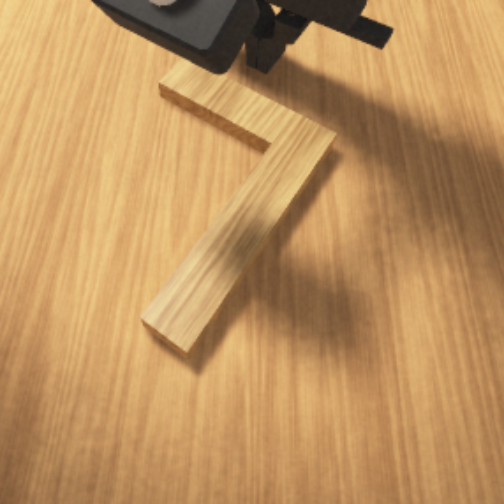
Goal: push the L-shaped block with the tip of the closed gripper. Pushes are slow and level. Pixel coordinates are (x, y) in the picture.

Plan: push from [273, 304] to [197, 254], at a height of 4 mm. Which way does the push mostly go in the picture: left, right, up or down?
left

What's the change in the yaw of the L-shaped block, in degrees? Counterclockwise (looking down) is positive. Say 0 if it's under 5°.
-20
